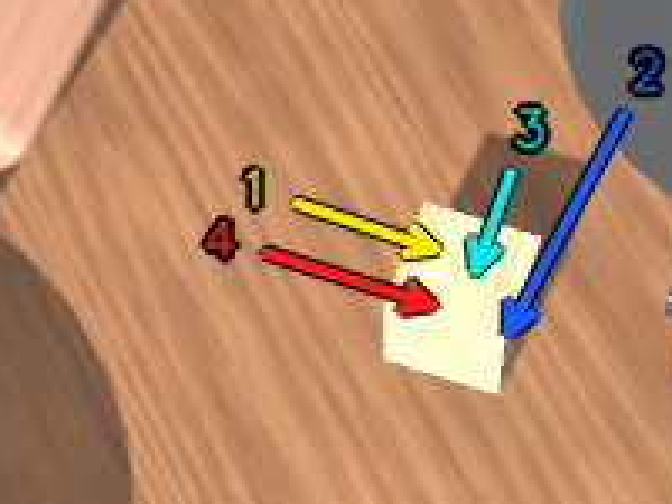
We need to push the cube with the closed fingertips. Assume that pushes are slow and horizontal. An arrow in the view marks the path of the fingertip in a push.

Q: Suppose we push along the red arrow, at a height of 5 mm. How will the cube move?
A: It slides along with almost no turn.
